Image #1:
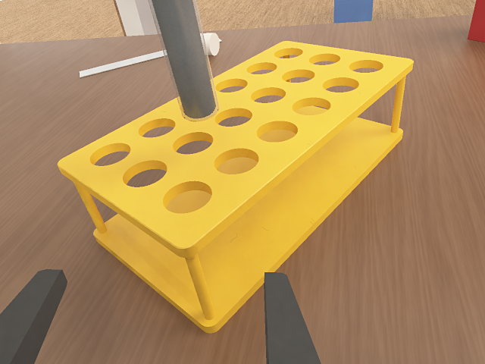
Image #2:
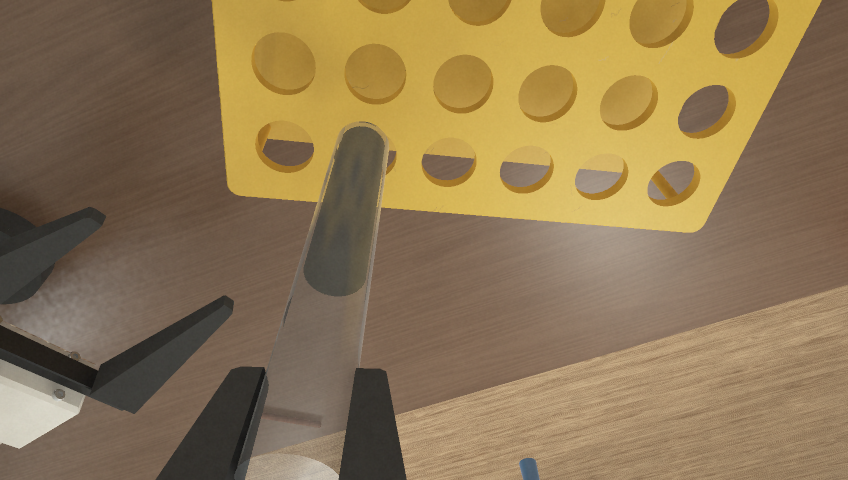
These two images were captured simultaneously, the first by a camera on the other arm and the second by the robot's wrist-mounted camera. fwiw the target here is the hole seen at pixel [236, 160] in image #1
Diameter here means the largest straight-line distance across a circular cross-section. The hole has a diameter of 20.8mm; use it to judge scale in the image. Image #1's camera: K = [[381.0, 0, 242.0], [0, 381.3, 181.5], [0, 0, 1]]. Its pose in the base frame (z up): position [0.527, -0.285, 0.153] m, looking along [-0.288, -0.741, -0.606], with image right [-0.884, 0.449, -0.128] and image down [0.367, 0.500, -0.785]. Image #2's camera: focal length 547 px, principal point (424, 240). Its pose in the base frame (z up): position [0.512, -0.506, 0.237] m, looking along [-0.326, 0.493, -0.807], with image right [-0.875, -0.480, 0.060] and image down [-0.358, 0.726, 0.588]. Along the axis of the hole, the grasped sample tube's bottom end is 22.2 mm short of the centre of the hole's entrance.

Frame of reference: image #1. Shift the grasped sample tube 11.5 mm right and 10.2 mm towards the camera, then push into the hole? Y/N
No. Swing the grasped sample tube's rear end 4 deg away from the camera, pivoting on its leading end. Then make that move, and guide it straight in.
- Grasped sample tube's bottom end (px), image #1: (200, 112)
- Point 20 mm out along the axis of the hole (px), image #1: (229, 122)
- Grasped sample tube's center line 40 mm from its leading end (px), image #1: (177, 20)
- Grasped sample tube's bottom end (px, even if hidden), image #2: (363, 144)
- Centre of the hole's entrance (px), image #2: (368, 155)
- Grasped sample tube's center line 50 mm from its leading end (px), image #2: (342, 240)
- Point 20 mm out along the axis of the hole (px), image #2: (367, 182)
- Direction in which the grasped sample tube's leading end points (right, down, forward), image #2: [0.01, -0.61, 0.79]
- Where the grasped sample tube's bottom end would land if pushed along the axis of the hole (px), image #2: (364, 116)
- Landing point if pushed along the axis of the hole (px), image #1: (209, 153)
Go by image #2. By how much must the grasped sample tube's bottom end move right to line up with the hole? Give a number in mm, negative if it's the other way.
2.0
